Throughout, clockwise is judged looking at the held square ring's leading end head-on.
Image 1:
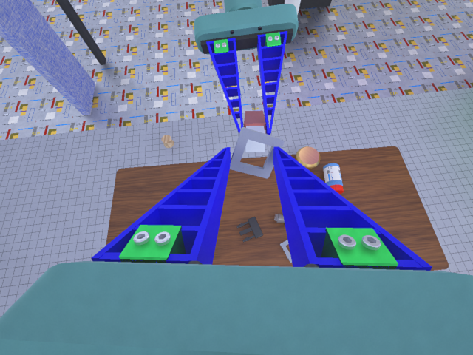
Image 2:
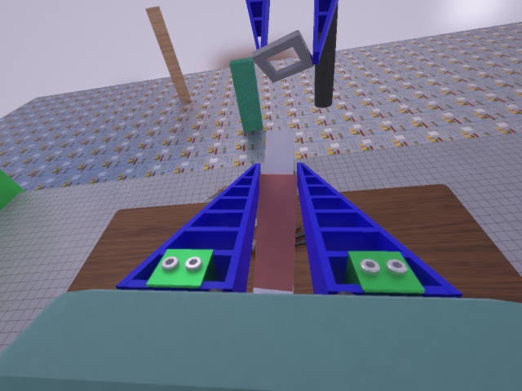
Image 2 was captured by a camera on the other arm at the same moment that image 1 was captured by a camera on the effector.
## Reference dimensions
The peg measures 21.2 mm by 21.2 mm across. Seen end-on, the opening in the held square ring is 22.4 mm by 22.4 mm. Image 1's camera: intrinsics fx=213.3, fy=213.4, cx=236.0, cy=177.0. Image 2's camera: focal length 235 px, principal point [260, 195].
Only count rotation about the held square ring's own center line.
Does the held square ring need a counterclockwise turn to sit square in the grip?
No
